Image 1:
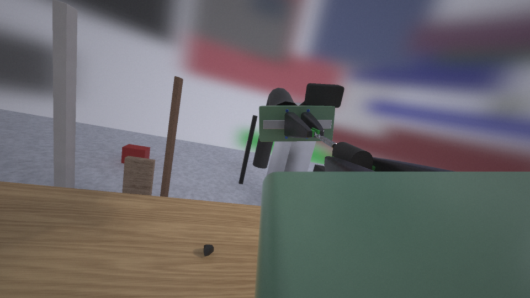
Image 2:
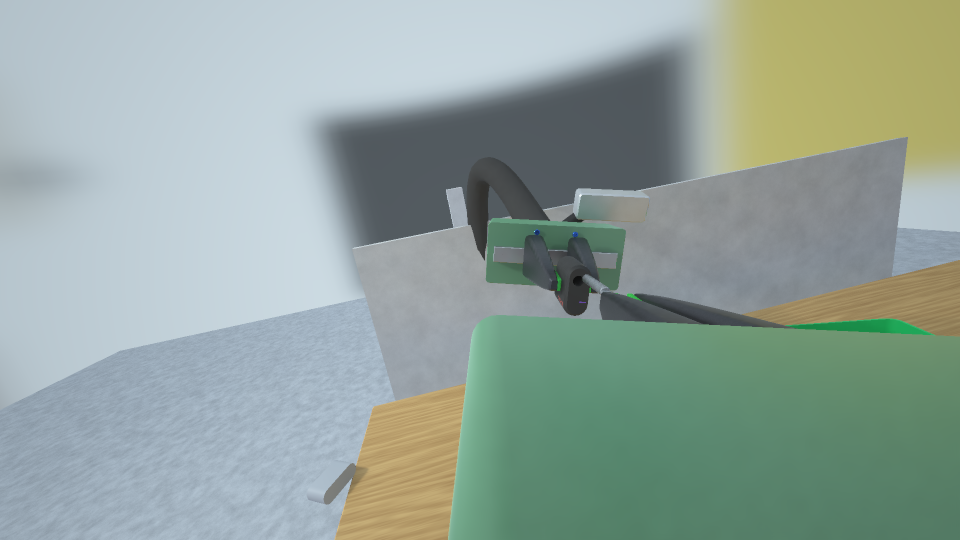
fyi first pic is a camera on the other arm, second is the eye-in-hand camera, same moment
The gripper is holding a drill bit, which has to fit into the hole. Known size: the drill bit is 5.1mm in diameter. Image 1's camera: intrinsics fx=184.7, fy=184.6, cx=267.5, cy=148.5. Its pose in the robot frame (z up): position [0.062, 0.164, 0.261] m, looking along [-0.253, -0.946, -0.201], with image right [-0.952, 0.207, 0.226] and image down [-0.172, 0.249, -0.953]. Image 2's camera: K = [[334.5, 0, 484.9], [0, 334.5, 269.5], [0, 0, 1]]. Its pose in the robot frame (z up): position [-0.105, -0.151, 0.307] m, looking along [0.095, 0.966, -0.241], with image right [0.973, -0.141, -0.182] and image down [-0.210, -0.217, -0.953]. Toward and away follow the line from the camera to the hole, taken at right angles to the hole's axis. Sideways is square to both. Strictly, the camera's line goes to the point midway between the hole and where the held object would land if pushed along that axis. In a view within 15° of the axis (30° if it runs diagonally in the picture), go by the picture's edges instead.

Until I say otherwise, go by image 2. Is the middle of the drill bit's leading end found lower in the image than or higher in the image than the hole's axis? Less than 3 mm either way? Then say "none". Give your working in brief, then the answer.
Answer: Leading end at [586, 278], hole at [578, 281]
Gap along the axis ≈ 8.3 mm
Pushed straight in, it lands at [582, 275]
Its miss has a component of 6.2 px toward the top of the picture
Scale that way ≈ 1.6 px/mm
Offset = 6.2 / 1.6 = 3.9 mm
=> Higher

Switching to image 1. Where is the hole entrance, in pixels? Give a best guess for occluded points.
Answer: [340, 152]

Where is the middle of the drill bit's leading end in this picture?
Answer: [334, 145]

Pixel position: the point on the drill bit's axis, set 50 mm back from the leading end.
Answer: [315, 134]

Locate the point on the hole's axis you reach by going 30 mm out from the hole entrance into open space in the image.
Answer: [327, 144]

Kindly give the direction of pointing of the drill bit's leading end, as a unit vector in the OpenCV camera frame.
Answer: [0.07, 0.27, -0.96]

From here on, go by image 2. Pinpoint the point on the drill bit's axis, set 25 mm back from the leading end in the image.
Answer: [601, 289]

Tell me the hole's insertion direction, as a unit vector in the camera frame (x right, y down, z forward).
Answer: [0.01, -0.23, 0.97]

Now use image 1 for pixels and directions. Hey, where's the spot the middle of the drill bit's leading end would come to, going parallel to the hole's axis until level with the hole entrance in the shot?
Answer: [338, 148]
